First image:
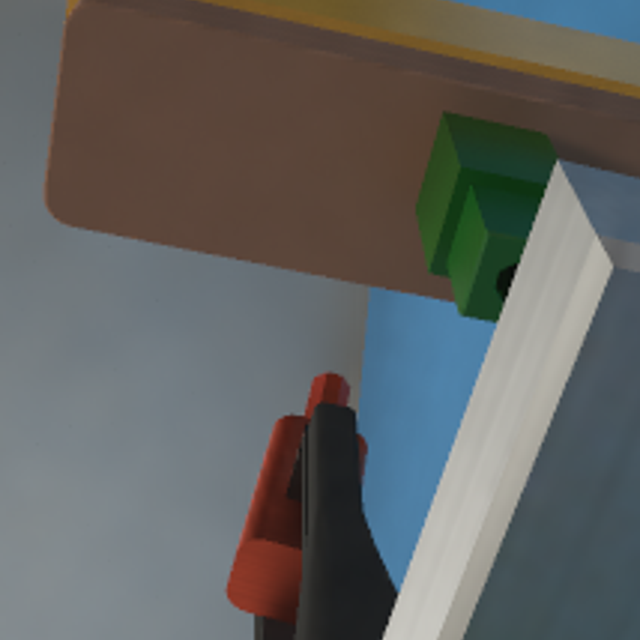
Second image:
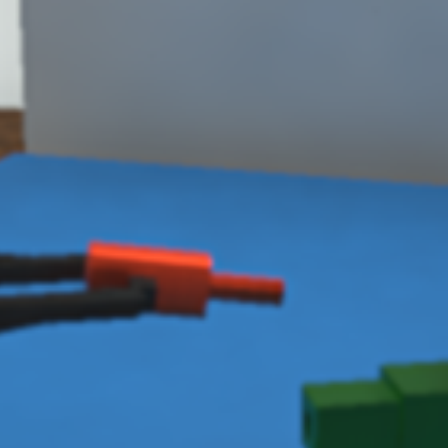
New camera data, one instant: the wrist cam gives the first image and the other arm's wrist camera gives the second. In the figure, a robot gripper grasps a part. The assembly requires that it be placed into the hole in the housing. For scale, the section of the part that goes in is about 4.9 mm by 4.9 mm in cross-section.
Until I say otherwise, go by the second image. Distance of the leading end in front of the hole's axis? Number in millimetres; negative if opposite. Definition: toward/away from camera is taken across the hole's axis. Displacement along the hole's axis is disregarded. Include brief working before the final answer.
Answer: The second image: leading end at [282, 293], hole at [307, 425]
The first image: leading end at [330, 388], hole at [519, 284]
Let g be the gap along the axis, d the offset away from the second image's camera, and s the offset downward in the second image
s ≈ -24.9 mm
In the second image it looks 2.9 mm out along the axis: 0.98 g + 0.22 d + 0.01 s = 2.9
In the first image it looks 4.6 mm out along the axis: 0.47 g + 0.86 d + 0.22 s = 4.6
Solving: g = 0.7 mm, d = 11.4 mm
So: -11.4
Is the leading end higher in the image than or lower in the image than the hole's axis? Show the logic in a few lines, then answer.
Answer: Leading end at [282, 293], hole at [307, 425]
Gap along the axis ≈ 0.8 mm
Pushed straight in, it lands at [286, 292]
Its miss has a component of 133.5 px toward the top of the picture
Scale that way ≈ 5.36 px/mm
Offset = 133.5 / 5.36 = 24.9 mm
So: higher
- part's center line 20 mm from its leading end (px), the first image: [309, 483]
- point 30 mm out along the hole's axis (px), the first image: [565, 415]
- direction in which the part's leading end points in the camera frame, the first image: [0.14, -0.51, 0.85]
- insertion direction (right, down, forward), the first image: [0.00, -0.49, 0.87]
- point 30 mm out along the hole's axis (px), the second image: [144, 436]
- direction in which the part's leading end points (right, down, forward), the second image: [0.99, 0.08, 0.13]
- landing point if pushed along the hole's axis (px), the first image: [330, 385]
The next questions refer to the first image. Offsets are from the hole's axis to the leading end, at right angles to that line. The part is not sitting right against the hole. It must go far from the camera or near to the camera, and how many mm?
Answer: Near to the camera, by 9.5 mm.
